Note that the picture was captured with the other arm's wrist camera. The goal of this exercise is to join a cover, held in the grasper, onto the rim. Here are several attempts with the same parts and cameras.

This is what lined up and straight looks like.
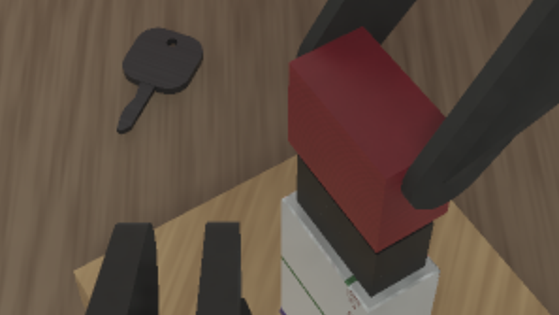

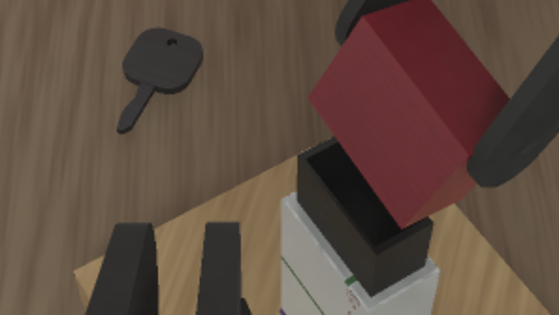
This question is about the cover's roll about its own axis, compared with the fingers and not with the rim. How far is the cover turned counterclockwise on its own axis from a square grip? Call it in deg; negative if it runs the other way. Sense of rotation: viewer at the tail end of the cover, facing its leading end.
+2

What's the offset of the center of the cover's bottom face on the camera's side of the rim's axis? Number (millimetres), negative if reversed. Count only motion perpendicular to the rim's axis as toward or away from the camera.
+0.7

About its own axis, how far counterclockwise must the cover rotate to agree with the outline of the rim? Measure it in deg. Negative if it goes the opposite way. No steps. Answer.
-4

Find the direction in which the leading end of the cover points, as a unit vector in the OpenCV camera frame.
[-0.36, 0.57, 0.74]

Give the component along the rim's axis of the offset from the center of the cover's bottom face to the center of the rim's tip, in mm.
17.1

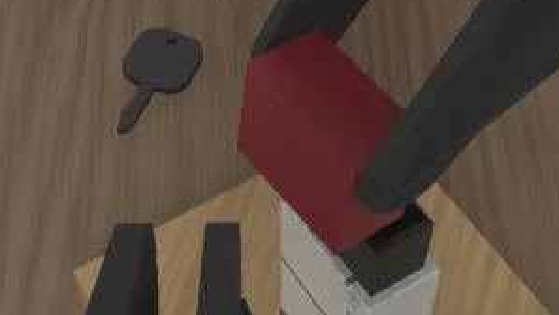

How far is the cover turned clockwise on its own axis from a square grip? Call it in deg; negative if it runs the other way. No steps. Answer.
-5

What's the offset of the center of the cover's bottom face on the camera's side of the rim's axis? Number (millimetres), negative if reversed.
+4.5

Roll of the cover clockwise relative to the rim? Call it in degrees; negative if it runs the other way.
-5

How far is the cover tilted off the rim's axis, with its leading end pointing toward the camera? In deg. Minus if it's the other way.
+5

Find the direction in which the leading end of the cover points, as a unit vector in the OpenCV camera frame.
[-0.09, 0.67, 0.74]

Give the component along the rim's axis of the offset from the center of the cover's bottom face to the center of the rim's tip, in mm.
7.4

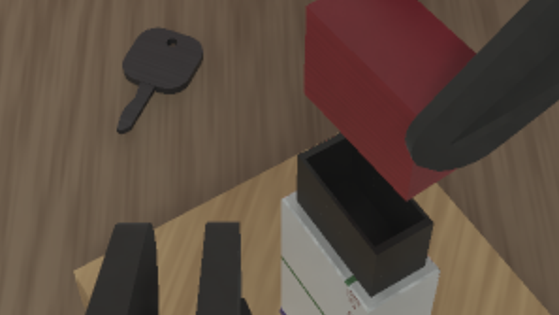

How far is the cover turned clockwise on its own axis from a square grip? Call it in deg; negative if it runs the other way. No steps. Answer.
-19

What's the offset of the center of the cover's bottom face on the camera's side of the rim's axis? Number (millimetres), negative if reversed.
-3.3

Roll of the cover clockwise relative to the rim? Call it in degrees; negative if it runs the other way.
-4

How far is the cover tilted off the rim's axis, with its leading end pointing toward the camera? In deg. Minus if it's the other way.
0

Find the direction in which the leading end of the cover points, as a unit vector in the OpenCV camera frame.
[0.01, 0.61, 0.79]

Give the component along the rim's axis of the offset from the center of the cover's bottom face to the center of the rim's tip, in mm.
20.8
